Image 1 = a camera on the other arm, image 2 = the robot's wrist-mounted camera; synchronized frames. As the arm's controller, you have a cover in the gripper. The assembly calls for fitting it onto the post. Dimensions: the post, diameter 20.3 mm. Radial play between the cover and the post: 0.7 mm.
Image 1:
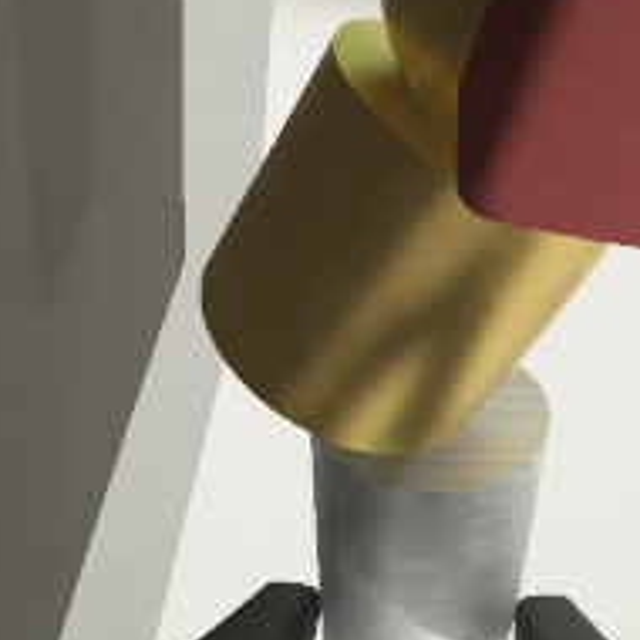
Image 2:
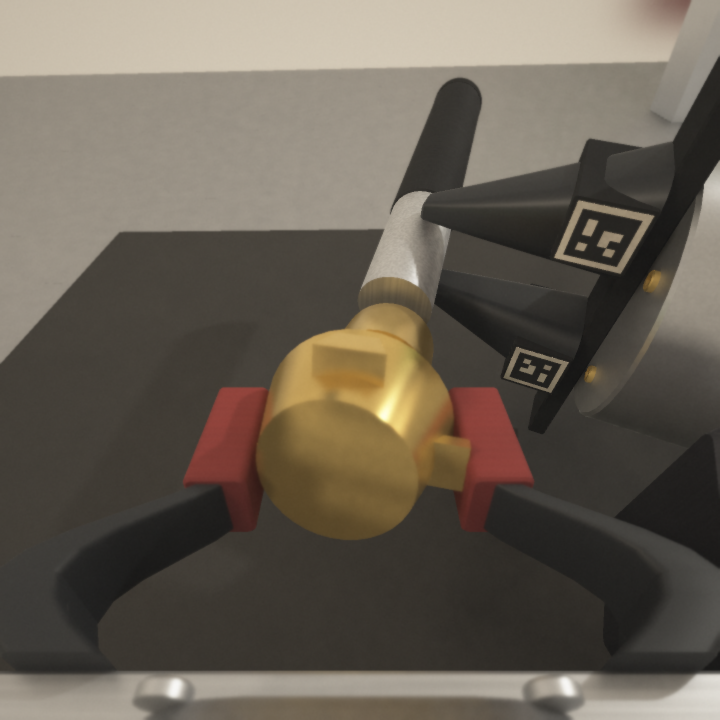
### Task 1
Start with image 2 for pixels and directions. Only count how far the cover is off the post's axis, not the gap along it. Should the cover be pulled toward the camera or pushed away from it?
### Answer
pulled
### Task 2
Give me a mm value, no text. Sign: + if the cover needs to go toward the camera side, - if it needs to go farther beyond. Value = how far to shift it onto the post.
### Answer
7.2
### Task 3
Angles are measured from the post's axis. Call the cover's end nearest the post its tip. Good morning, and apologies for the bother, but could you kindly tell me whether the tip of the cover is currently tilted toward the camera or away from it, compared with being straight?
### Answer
Away
